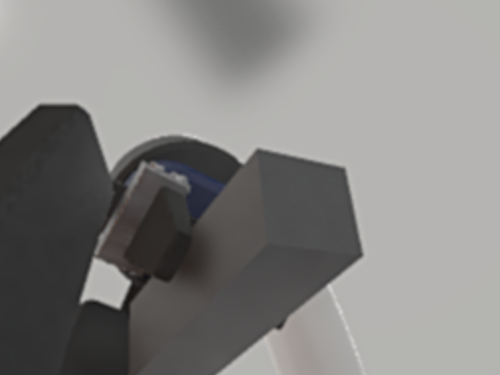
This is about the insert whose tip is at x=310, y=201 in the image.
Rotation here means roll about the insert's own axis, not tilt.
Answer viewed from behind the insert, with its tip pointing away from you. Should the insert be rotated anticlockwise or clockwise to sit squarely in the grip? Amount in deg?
18° anticlockwise

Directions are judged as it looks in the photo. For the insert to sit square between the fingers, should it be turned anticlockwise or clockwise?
clockwise

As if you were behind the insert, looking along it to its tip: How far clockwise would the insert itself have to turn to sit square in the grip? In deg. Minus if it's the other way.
-18
